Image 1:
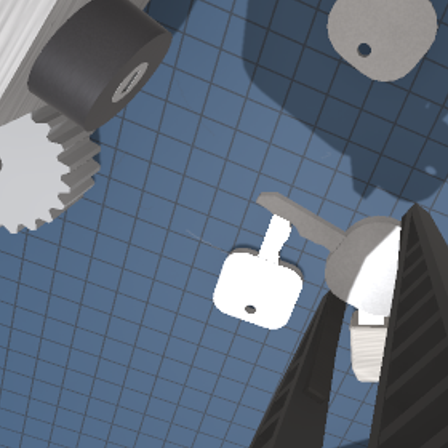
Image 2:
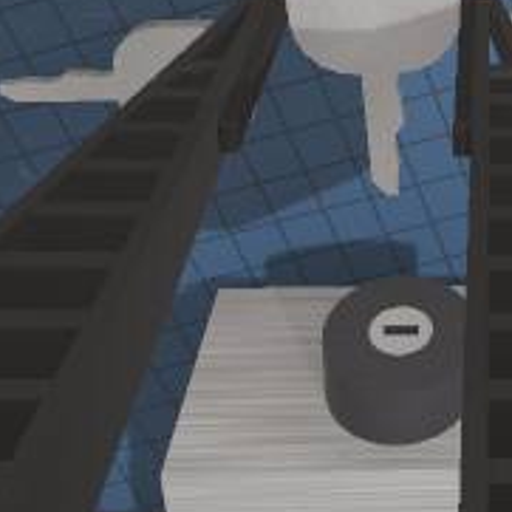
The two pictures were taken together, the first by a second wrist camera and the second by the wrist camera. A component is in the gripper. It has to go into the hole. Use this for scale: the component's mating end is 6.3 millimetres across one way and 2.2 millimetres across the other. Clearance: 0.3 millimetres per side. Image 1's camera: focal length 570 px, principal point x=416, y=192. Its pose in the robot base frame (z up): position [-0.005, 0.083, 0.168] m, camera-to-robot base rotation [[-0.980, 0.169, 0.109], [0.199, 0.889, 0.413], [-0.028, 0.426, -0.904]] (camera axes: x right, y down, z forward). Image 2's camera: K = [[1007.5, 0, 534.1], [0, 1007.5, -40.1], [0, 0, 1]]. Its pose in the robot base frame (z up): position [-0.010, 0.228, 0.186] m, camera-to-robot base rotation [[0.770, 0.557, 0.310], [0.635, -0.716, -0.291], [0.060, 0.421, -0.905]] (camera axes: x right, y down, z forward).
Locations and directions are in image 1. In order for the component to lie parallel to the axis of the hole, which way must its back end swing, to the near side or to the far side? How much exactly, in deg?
3° to the near side

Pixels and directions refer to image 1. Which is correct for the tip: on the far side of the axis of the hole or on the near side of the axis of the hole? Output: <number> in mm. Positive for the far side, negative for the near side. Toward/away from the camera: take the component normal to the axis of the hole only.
-7.1

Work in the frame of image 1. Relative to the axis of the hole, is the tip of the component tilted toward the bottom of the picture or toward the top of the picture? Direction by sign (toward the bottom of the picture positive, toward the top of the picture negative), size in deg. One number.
7

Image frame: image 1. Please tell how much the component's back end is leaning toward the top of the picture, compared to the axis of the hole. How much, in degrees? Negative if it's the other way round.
7
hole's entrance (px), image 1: x=130, y=82
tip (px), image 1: x=258, y=197
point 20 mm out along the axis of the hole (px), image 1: x=201, y=135
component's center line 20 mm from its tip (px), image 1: x=328, y=236
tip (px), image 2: x=393, y=191
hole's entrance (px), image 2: x=400, y=330
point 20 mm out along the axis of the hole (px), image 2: x=399, y=250
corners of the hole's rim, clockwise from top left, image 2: x=383, y=325, x=418, y=324, x=418, y=335, x=382, y=335
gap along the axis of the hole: 39.7 mm
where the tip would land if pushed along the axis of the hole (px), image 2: x=396, y=362
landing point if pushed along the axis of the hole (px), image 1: x=113, y=90

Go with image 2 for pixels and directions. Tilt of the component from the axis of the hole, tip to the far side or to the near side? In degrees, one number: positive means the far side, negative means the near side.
-6
